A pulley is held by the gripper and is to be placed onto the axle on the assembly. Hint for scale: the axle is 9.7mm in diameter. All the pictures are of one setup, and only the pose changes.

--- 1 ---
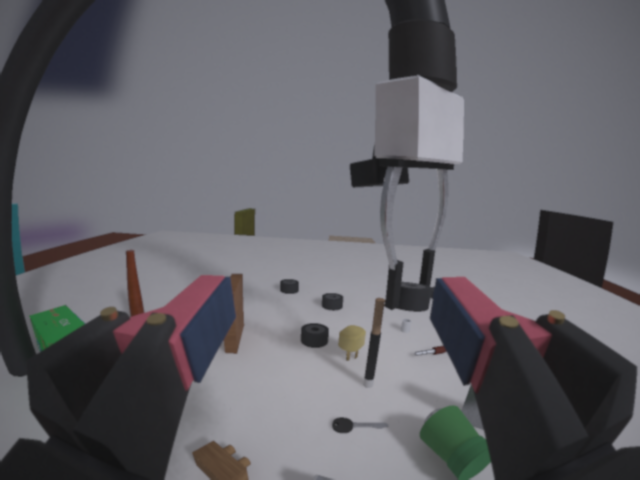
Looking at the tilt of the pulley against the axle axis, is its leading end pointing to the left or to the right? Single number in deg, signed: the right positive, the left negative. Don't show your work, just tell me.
-0.8
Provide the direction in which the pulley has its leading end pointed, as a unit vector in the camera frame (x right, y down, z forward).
[-0.11, 0.99, 0.03]
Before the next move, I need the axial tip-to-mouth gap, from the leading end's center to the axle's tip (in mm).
3.1 mm

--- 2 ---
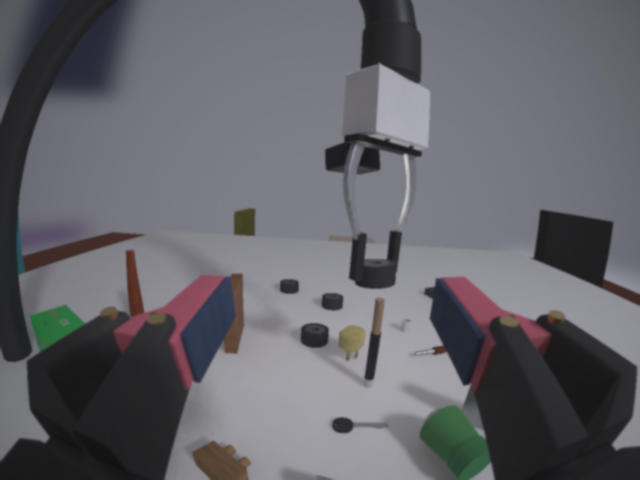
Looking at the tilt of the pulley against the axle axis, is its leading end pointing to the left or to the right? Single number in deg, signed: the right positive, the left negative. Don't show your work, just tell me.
4.8
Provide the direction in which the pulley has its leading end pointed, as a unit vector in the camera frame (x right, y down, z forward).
[0.02, 0.99, 0.12]
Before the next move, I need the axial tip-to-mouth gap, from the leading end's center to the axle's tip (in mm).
18.6 mm

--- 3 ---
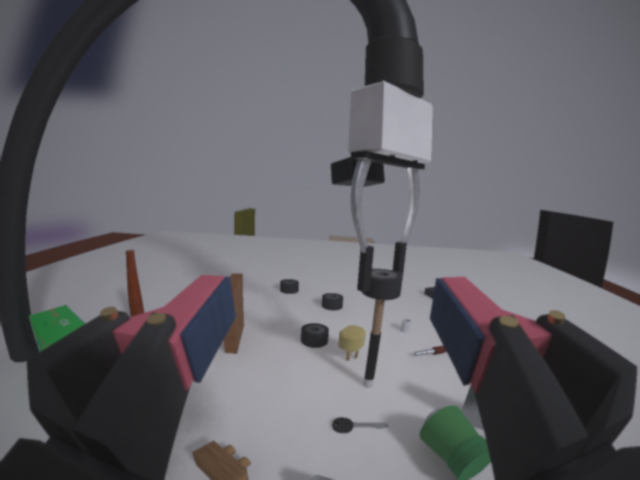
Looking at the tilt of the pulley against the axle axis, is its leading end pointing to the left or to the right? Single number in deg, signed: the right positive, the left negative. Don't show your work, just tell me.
0.0
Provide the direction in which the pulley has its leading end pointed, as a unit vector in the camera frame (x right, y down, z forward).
[-0.06, 0.98, 0.17]
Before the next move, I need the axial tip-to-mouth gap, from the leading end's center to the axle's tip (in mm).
6.4 mm

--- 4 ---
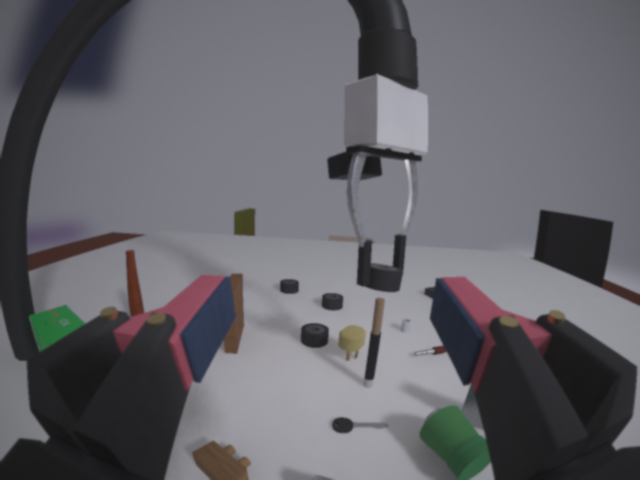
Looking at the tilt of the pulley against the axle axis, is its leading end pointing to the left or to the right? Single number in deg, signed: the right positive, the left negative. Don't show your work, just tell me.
-4.4
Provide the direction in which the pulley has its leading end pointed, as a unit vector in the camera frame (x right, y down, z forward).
[-0.15, 0.98, 0.08]
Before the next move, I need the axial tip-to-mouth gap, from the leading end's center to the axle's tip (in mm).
12.6 mm

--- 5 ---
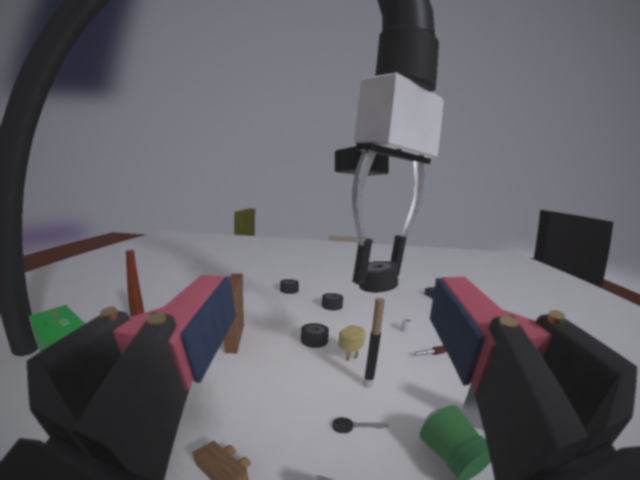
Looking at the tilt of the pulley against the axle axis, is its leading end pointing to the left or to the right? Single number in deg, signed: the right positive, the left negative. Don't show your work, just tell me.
9.4
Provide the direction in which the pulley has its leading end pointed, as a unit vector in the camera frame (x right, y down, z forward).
[0.11, 0.98, 0.18]
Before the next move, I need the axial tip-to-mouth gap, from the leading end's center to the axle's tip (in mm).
13.3 mm

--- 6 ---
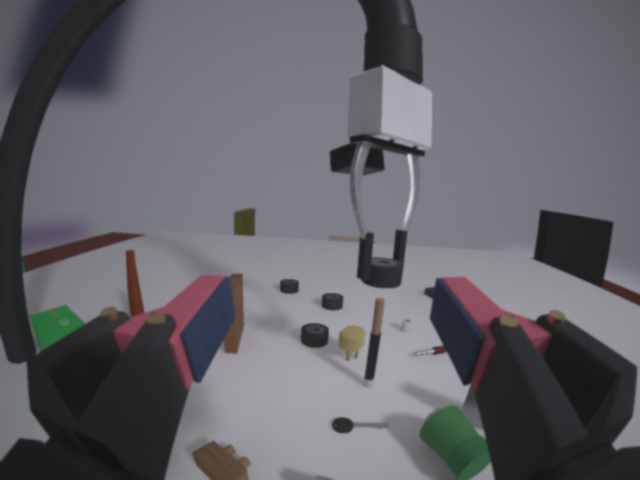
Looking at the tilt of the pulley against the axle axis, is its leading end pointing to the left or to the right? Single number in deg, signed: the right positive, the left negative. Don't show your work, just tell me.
0.0
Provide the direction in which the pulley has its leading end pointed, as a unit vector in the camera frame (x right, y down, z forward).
[-0.06, 0.98, 0.17]
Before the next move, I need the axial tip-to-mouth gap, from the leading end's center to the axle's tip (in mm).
19.2 mm

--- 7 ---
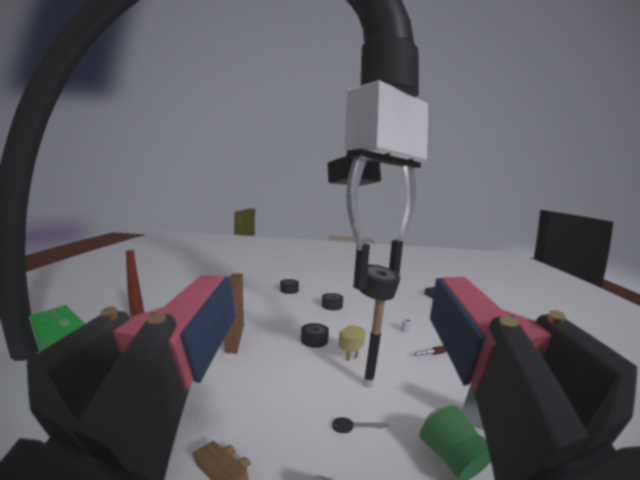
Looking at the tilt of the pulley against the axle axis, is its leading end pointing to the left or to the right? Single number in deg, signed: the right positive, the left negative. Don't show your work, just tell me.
-10.5
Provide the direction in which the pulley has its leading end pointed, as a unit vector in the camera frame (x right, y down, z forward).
[-0.21, 0.93, 0.32]
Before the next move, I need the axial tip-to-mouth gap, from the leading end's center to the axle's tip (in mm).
7.7 mm

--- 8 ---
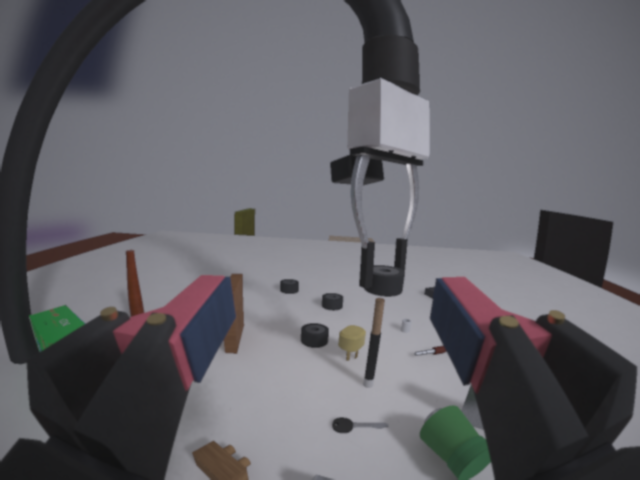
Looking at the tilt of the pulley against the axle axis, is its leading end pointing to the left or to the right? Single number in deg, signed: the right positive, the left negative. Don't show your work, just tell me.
-0.7
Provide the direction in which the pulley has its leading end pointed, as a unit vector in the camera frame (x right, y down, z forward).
[-0.06, 0.98, 0.18]
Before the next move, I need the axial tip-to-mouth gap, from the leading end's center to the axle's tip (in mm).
10.1 mm
